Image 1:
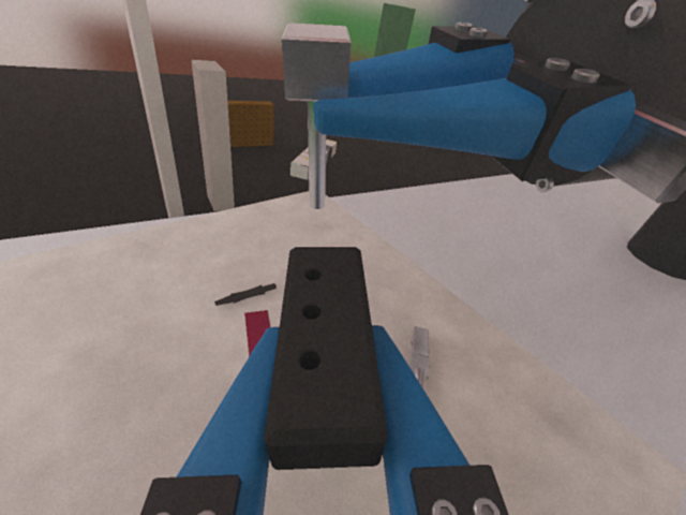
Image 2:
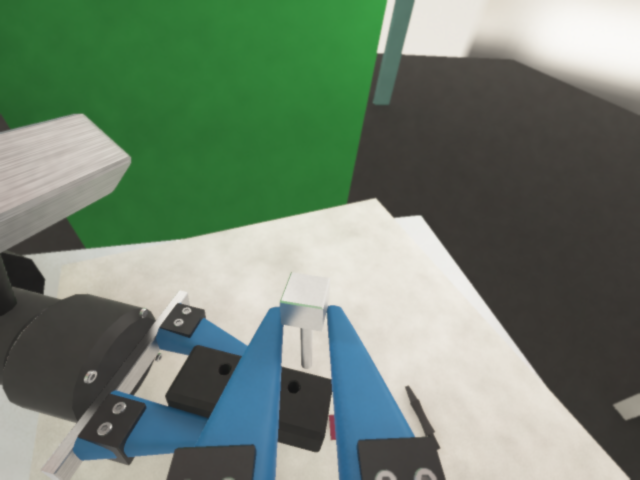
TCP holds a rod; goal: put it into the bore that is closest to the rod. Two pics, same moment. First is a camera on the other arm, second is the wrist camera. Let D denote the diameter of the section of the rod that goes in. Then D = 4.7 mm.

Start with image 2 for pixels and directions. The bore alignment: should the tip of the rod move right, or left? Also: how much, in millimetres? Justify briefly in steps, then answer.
Tip at (306, 363), bore at (293, 387)
Gap along the axis ≈ 24.8 mm
Pushed straight in, it lands at (300, 392)
Its miss has a component of 8.0 px right
Scale that way ≈ 2.17 px/mm
Offset = 8.0 / 2.17 = 3.7 mm
Answer: Left, 3.7 mm

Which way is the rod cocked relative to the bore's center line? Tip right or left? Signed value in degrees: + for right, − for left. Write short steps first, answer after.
Tip at (306, 363)
30 mm back along its center line: (306, 317)
If it were straight, that would be at (315, 317)
The difference has a component of 9.5 px left
At about 2.86 px/mm, that's 9.5 / 2.86 = 3.3 mm
Its back end leans asin(3.3 / 30) = 6° that way, so its tip points right
Answer: 6

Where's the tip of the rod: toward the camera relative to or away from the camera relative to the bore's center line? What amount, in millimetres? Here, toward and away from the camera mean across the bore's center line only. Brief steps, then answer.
Image 2: tip at (306, 363), bore at (293, 387)
Image 1: tip at (317, 204), bore at (313, 274)
Let g be the gap along the axis, d the offset away from image 2's camera, and s the offset to the right in image 2
s ≈ 3.7 mm
In image 2 it looks 9.2 mm out along the axis: 0.45 g + 0.89 d - 0.02 s = 9.2
In image 1 it looks 21.1 mm out along the axis: 0.75 g - 0.01 d + 0.66 s = 21.1
Solving: g = 24.8 mm, d = -2.1 mm
Answer: Toward, 2.1 mm
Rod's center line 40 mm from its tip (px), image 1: (317, 54)
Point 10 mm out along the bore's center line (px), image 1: (312, 250)
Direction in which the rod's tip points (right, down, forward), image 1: [-0.05, 0.71, 0.70]
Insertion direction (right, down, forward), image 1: [-0.03, 0.78, 0.62]
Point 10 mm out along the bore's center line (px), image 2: (295, 375)
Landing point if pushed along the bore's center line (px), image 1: (318, 266)

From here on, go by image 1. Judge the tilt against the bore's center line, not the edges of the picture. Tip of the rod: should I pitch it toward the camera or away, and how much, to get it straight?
Toward, 6°

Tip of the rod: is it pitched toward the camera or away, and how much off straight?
Away, 6°
